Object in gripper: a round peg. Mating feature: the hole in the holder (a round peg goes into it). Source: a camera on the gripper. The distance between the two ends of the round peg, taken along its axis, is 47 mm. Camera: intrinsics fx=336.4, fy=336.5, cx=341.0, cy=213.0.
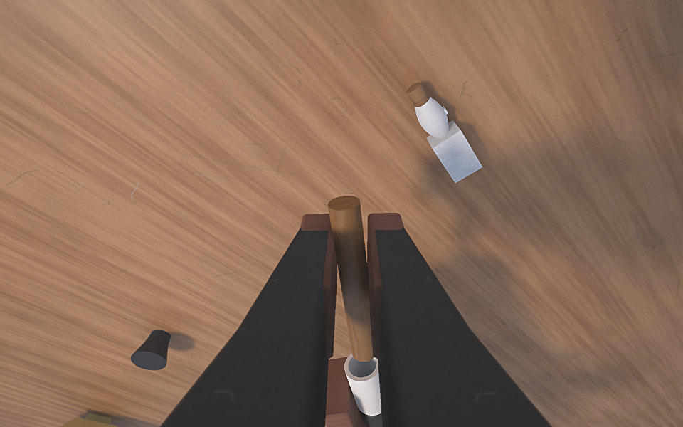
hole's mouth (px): (362, 364)
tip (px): (364, 350)
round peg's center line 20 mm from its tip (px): (356, 297)
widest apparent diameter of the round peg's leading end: 25 px
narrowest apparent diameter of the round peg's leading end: 21 px
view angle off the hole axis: 39 deg
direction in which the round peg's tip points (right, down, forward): [0.12, 0.88, 0.47]
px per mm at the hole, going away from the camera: 2.9
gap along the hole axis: 5.4 mm
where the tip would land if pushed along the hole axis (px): (367, 363)
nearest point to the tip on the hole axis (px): (358, 351)
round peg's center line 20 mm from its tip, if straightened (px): (347, 298)
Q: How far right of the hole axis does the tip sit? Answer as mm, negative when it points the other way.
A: 1.6
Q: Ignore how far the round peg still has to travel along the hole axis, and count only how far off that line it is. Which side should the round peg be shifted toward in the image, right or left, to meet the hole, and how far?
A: Left, 1.6 mm
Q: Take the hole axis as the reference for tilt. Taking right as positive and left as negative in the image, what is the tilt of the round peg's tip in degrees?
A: -6°
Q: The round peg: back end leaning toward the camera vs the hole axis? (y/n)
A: yes
